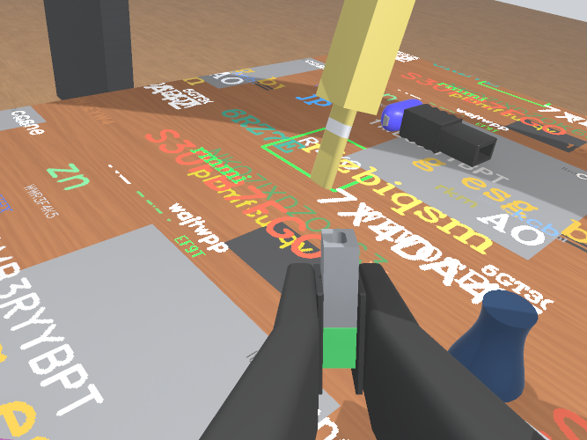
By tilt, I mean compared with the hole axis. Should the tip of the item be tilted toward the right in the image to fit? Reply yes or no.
yes

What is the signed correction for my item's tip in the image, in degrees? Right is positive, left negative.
17°

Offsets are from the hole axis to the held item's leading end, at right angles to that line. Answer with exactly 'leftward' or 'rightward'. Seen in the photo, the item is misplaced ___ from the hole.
leftward

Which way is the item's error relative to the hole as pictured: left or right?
Left
